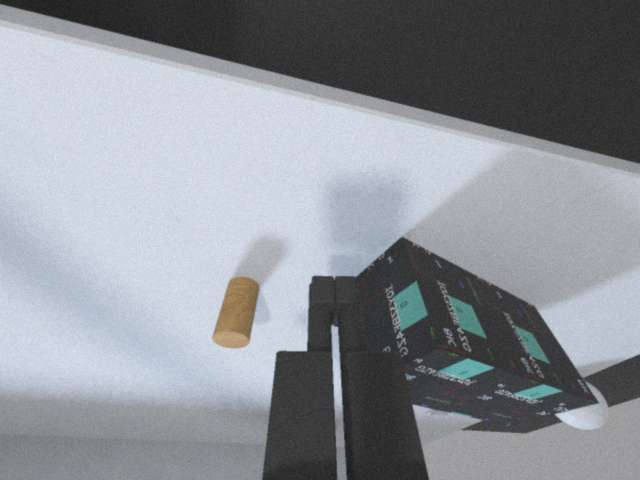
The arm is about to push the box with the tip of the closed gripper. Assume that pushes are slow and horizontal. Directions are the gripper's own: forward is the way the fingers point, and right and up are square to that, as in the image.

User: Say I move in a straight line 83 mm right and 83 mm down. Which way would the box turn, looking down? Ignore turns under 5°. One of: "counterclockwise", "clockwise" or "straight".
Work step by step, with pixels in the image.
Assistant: The push goes from (332, 289) to (442, 360).
In the image, it goes mostly right.
The center of mass is at (460, 340). Projected to the push's height, it's at (474, 377).
The push's line passes through the center of mass.
Pushing right, through the center of mass, slides it with almost no turn.
Answer: straight

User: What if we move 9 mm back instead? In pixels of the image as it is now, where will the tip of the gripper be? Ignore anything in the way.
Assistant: (333, 305)

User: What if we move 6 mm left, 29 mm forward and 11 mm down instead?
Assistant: (319, 260)

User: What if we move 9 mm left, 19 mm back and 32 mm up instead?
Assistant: (317, 277)

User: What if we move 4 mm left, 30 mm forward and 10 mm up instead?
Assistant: (324, 233)

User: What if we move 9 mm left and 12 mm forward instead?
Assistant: (315, 271)

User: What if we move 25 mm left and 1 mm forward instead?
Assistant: (282, 287)
